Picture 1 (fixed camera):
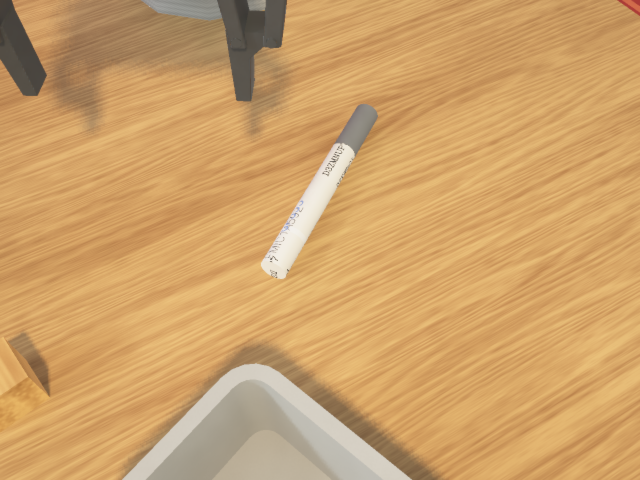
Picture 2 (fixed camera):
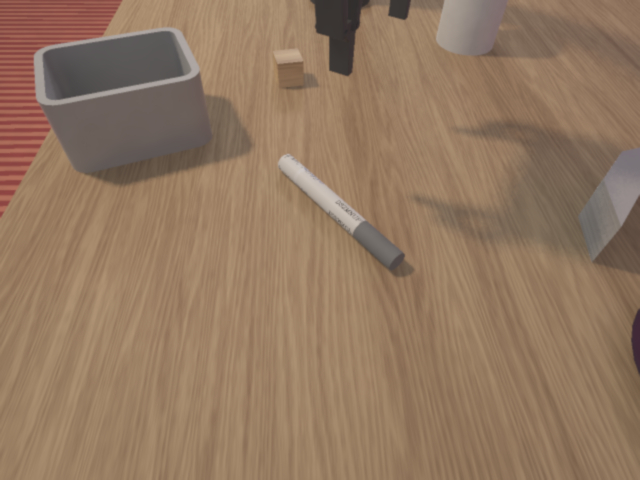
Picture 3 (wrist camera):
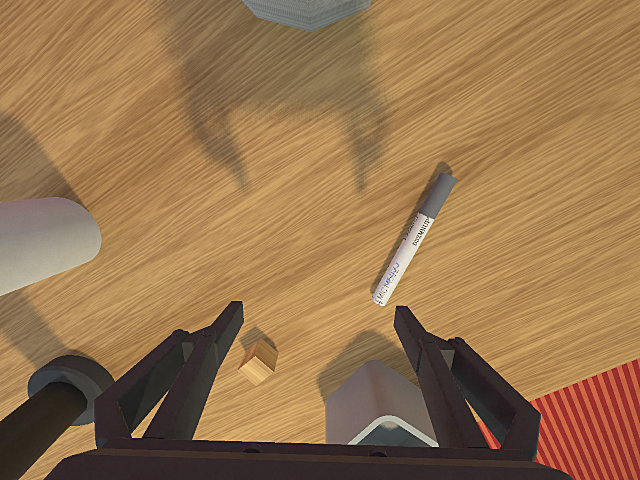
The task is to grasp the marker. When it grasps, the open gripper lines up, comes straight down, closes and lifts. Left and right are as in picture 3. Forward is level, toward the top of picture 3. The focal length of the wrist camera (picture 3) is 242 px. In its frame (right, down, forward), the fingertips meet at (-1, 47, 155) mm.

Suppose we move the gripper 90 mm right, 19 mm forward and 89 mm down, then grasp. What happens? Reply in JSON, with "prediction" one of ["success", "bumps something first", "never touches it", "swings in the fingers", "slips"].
{"prediction": "slips"}

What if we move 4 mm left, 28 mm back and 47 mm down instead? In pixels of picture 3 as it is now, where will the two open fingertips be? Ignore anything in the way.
(258, 309) and (371, 313)

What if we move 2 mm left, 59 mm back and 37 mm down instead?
(260, 347) and (374, 351)
